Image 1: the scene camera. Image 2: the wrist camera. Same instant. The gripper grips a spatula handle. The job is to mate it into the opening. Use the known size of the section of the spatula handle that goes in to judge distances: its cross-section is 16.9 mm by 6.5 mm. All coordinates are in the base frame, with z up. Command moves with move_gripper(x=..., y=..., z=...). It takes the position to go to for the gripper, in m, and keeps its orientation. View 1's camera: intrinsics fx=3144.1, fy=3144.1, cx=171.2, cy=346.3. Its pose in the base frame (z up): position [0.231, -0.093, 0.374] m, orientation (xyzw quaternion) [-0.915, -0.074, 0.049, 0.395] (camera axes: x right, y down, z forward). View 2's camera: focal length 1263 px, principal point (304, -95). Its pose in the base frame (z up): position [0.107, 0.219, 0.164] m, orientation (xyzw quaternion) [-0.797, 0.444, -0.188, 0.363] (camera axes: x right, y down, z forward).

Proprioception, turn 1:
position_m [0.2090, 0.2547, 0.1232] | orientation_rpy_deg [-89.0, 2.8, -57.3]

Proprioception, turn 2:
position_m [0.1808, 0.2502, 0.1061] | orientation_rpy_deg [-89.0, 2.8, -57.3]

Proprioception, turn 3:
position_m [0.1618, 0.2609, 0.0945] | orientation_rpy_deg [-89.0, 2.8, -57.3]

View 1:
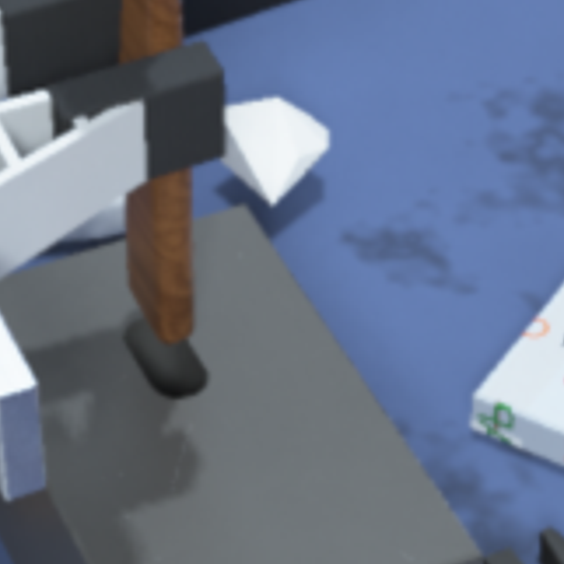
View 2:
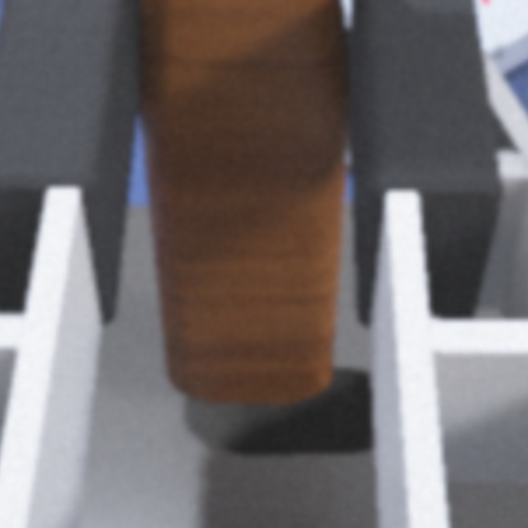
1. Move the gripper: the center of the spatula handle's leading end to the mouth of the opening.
move_gripper(x=0.1633, y=0.2557, z=0.0922)
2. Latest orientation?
[-89.0, 2.8, -57.3]
